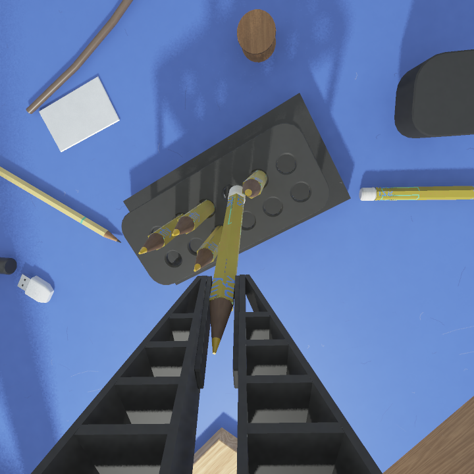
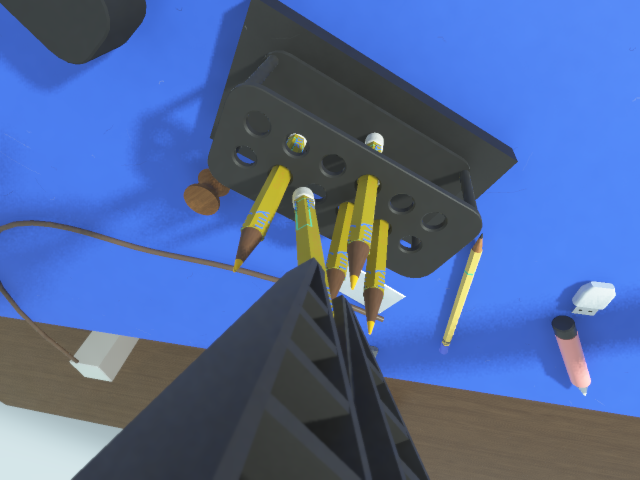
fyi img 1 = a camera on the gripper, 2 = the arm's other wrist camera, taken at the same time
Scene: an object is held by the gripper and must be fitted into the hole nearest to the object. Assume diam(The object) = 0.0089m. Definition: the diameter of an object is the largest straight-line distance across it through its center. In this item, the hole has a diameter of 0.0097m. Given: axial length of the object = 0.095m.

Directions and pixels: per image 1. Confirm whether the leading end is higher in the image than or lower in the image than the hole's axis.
higher
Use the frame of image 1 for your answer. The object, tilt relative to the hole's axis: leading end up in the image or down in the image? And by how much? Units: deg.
20 degrees up
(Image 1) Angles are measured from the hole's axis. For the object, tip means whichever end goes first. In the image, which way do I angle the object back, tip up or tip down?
Tip down
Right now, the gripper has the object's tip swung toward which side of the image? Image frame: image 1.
Left
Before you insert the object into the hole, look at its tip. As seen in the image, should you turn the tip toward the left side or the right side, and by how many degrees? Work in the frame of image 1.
The right side, 3 degrees
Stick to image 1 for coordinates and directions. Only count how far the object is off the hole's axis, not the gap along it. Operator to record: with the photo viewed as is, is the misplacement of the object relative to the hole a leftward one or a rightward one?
Rightward
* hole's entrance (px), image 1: (231, 194)
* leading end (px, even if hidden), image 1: (237, 192)
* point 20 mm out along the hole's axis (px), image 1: (225, 200)
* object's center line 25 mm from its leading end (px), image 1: (233, 217)
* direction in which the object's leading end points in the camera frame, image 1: [0.07, -0.59, 0.80]
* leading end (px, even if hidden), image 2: (302, 195)
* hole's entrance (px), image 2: (314, 194)
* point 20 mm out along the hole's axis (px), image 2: (305, 223)
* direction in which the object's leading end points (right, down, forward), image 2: [-0.08, -0.48, 0.87]
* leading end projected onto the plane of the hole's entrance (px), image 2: (305, 189)
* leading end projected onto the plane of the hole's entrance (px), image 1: (238, 190)
